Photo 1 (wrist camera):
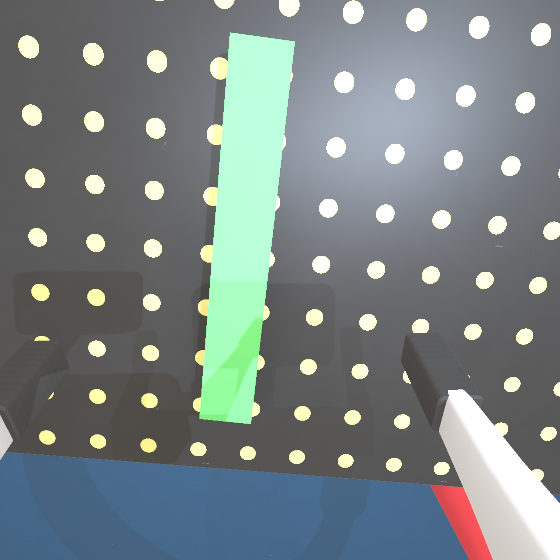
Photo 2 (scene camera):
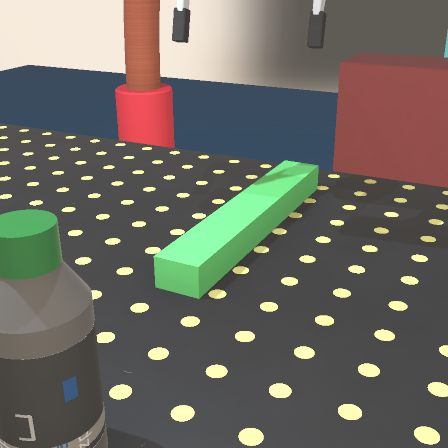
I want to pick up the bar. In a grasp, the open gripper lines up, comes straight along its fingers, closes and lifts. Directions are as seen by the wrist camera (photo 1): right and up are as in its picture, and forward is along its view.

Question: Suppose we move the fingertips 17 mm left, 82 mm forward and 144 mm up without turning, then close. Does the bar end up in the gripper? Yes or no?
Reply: No

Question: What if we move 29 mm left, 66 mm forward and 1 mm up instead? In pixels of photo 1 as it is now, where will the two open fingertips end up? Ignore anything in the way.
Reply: (85, 325) and (295, 321)

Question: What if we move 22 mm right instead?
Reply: (142, 355) and (478, 348)
